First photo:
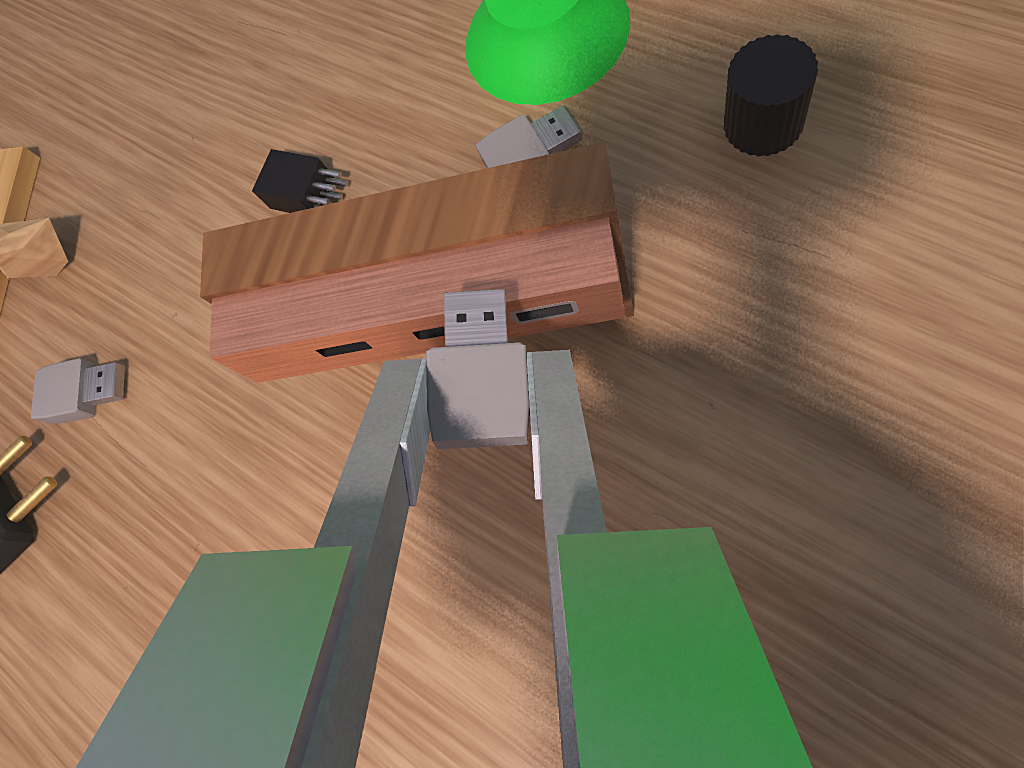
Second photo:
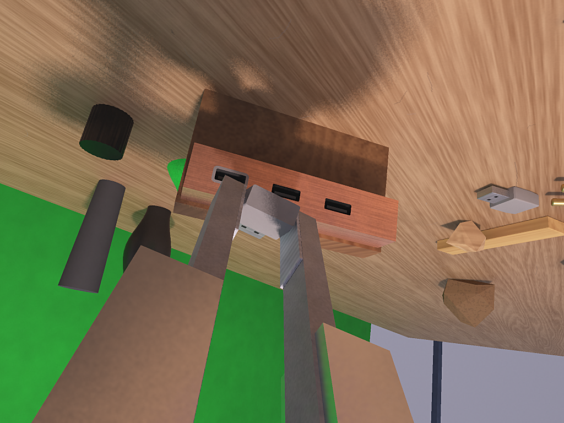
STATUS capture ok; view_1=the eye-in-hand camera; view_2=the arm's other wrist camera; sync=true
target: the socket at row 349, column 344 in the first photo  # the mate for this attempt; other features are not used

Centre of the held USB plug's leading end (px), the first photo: (475, 294)
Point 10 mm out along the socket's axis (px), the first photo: (345, 389)
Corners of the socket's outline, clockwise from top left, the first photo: (314, 350), (364, 340), (373, 348), (324, 357)
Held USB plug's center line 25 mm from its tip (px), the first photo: (479, 417)
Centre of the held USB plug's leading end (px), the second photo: (248, 228)
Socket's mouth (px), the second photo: (338, 206)
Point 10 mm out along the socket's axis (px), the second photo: (348, 199)
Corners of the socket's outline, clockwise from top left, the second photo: (325, 197), (351, 204), (350, 215), (324, 208)
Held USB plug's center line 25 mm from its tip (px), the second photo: (268, 209)
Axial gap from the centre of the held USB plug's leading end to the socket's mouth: 2.3 mm
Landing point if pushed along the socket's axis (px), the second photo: (246, 229)
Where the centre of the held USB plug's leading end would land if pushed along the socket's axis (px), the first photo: (474, 284)
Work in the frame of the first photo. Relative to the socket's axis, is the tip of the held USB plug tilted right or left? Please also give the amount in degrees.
Right, 2°
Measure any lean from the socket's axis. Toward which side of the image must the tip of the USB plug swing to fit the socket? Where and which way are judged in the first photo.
Left
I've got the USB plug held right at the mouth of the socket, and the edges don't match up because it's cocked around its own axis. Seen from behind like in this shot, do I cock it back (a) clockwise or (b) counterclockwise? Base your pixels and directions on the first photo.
b
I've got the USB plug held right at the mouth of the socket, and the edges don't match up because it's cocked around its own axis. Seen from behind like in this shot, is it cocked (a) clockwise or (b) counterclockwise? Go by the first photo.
a
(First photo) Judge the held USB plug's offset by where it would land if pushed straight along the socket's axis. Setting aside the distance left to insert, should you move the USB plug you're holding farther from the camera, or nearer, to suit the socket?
Farther
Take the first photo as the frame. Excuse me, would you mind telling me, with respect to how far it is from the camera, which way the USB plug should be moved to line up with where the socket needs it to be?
Farther from the camera
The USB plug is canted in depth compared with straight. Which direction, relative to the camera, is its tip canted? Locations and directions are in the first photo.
Toward the camera
